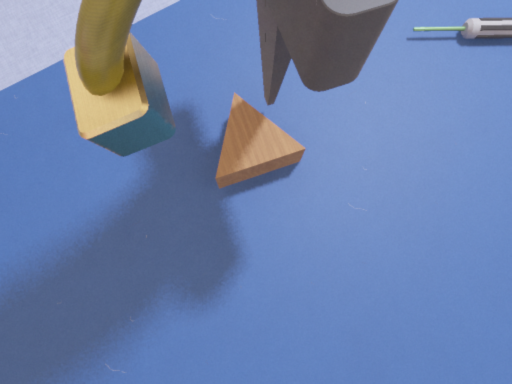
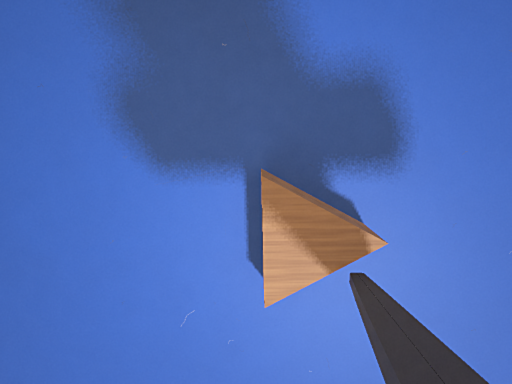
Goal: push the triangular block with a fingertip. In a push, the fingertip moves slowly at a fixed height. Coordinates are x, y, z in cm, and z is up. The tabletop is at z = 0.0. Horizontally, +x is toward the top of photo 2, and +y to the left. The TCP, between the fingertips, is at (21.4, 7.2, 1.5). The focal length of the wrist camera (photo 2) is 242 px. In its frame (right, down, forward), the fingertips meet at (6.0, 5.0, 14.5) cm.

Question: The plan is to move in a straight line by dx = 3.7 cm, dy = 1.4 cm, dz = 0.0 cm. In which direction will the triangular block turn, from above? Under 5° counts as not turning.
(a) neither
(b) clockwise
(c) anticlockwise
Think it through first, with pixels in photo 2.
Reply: The push goes from (355, 276) to (336, 217).
In photo 2, it goes mostly up.
The center of mass is at (299, 234).
The push's line passes right of the center of mass.
Pushing up, right of the center of mass, turns it counterclockwise.
Answer: c

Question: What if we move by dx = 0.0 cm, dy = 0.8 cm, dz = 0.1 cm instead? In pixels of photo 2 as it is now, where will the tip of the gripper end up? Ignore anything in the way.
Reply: (342, 276)

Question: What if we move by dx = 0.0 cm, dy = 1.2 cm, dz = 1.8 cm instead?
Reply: (345, 294)

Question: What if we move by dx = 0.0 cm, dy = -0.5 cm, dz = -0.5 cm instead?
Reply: (361, 271)
